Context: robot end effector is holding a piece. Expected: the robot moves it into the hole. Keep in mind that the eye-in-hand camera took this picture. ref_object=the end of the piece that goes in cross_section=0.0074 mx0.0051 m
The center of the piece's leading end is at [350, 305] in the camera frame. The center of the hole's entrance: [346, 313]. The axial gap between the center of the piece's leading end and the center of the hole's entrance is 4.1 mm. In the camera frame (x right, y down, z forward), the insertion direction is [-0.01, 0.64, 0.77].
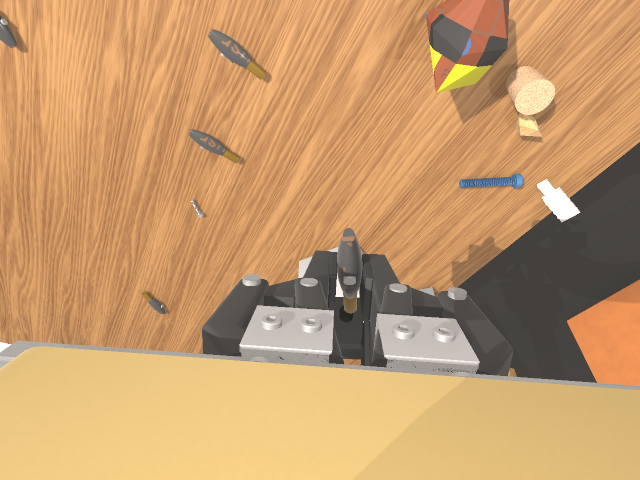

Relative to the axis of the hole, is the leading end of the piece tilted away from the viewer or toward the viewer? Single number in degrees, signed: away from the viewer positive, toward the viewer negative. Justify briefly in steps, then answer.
Leading end at [350, 305]
30 mm back along its center line: [349, 262]
If it were straight, that would be at [356, 258]
The difference has a component of 5.1 px toward the viewer
At about 2.44 px/mm, that's 5.1 / 2.44 = 2.1 mm
Its tail end leans asin(2.1 / 30) = 4° that way, so its leading end points away from the viewer
Answer: 4
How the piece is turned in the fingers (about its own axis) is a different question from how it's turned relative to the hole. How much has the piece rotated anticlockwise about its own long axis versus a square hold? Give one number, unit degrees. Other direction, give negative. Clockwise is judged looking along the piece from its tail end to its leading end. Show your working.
Across its leading end, its midline runs from [343, 305] to [357, 305]
Square in the fingers, that would run from [343, 304] to [357, 305]
So it's rolled about 2° anticlockwise
Answer: 2
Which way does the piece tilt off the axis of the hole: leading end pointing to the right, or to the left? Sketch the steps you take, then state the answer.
Leading end at [350, 305]
30 mm back along its center line: [349, 262]
If it were straight, that would be at [356, 258]
The difference has a component of 6.5 px to the left
At about 3.06 px/mm, that's 6.5 / 3.06 = 2.1 mm
Its tail end leans asin(2.1 / 30) = 4° that way, so its leading end points to the right
Answer: Right
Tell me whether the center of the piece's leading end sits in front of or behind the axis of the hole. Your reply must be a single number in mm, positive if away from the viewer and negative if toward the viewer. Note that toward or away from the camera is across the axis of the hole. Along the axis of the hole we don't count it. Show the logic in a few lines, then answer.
Leading end at [350, 305], hole at [346, 313]
Gap along the axis ≈ 4.1 mm
Pushed straight in, it lands at [349, 310]
Its miss has a component of 3.8 px away from the viewer
Scale that way ≈ 2.24 px/mm
Offset = 3.8 / 2.24 = 1.7 mm
Answer: 1.7
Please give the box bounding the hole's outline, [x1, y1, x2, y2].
[339, 305, 352, 322]
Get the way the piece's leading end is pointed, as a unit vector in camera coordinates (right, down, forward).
[0.07, 0.59, 0.80]
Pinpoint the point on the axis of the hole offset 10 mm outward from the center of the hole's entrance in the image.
[347, 300]
